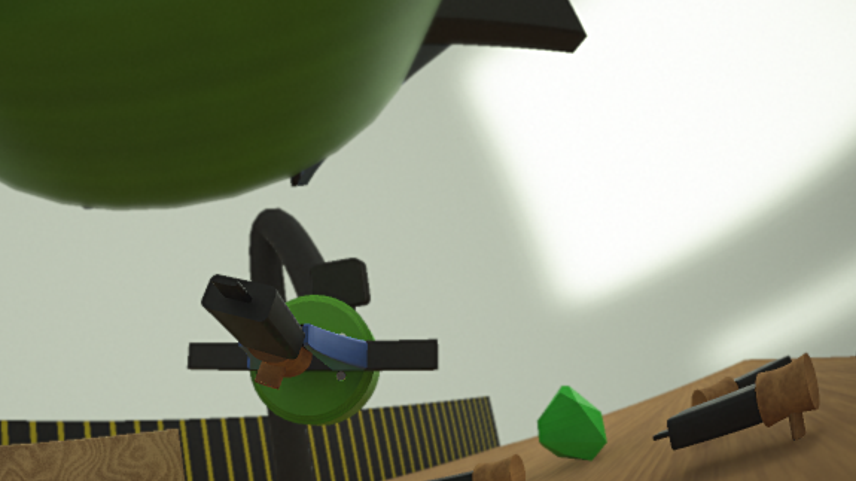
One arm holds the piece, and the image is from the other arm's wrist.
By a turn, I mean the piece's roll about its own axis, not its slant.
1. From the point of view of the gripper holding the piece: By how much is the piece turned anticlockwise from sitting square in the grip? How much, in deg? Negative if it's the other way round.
15
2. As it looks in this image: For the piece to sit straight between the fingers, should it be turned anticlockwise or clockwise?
anticlockwise
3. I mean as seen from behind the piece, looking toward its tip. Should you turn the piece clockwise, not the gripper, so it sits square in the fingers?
yes
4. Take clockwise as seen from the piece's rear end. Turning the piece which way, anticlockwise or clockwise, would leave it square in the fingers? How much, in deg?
15 degrees clockwise
